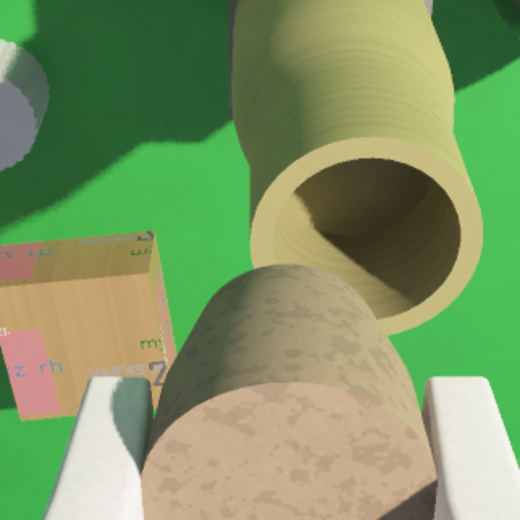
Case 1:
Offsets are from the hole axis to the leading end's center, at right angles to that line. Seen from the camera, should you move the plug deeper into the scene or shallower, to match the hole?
Deeper

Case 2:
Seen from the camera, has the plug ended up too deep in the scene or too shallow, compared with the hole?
Too shallow

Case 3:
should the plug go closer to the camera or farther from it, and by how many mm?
farther from the camera, 10.8 mm

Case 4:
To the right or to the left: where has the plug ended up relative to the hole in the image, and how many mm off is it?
To the left, 12.2 mm

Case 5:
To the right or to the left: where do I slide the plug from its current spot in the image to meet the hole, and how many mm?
To the right, 12.2 mm
